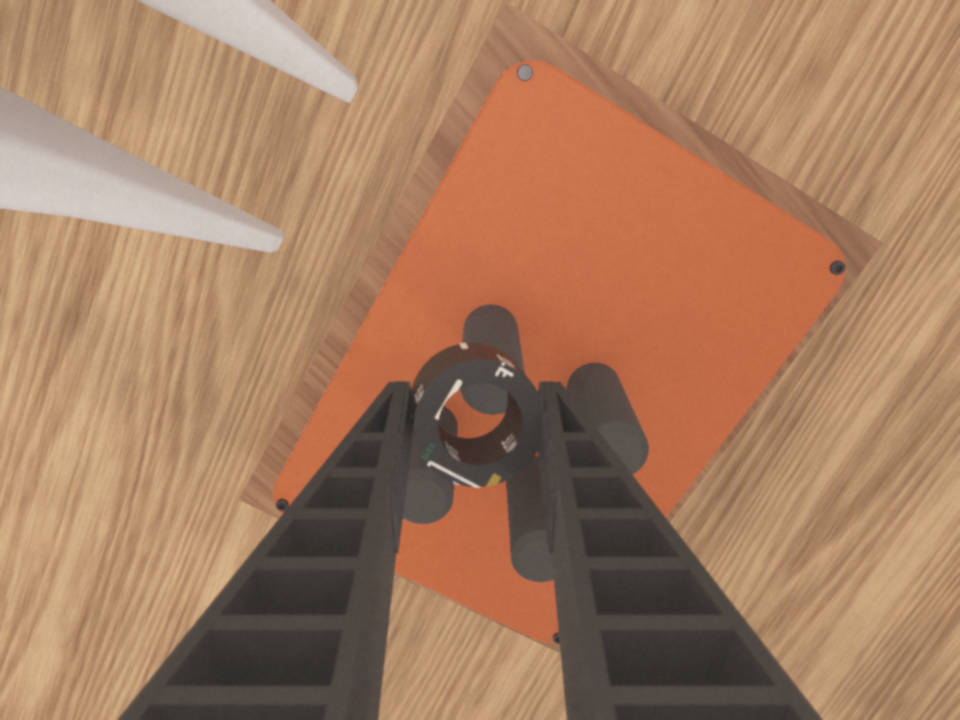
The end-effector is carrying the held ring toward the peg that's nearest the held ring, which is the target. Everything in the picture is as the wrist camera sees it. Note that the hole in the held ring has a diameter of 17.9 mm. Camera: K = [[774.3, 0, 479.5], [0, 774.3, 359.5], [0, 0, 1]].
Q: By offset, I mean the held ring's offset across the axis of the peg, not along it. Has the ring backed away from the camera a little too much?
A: No
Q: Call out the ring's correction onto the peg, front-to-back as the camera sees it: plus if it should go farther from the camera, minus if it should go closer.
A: +2.0 mm
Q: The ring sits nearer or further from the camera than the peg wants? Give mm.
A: Nearer, 2.0 mm.
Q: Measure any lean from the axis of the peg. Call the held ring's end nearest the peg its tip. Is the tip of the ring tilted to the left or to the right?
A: The tip is tilted to the left.
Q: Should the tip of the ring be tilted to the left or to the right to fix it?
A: The tip should be tilted to the right.
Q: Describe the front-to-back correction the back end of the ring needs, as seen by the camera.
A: Leaning away from the camera
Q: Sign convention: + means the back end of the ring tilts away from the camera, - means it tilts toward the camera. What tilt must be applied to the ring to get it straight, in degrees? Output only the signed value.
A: +8
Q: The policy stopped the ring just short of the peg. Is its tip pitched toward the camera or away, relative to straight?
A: Its tip is pitched away from the camera.
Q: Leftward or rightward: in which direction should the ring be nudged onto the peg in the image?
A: Rightward
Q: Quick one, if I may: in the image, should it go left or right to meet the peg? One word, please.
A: right
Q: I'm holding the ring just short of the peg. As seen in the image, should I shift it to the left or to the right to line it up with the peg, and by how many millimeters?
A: To the right, 5.6 mm
